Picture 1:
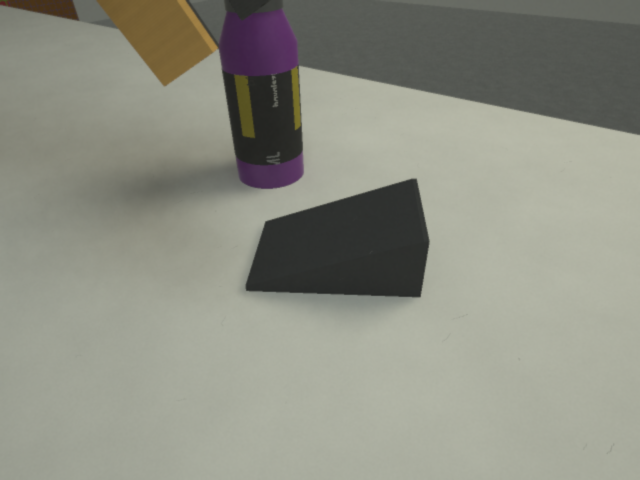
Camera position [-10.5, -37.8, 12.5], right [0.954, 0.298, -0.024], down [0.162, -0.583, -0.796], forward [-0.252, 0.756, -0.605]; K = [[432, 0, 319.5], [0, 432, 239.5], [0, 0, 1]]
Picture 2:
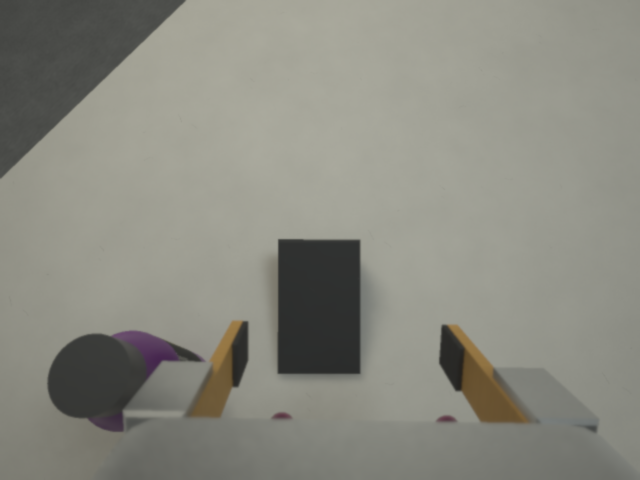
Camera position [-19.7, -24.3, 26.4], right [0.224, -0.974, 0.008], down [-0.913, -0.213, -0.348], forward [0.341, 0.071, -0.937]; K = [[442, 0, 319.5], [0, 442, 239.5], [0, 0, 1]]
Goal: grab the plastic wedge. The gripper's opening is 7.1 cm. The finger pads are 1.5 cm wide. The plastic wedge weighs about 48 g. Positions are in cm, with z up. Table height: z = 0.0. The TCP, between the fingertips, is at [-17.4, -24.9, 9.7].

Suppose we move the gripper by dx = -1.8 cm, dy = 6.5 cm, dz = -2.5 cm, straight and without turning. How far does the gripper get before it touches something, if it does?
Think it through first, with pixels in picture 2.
Path of the gripper's tip: [344, 342] to [180, 356]
Height above the table: 9.7 cm to 7.1 cm
After 3.4 cm, a finger hits the bottle at [158, 365].
Answer: About 3.4 cm

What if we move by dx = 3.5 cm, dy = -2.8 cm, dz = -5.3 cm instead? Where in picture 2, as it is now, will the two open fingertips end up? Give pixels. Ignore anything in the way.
[336, 299] and [476, 302]

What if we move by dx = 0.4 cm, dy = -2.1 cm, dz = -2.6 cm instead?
[307, 351] and [474, 354]

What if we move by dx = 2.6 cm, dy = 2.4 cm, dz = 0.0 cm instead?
[209, 260] and [388, 263]

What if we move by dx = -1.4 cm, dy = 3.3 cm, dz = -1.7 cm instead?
[167, 360] and [343, 364]
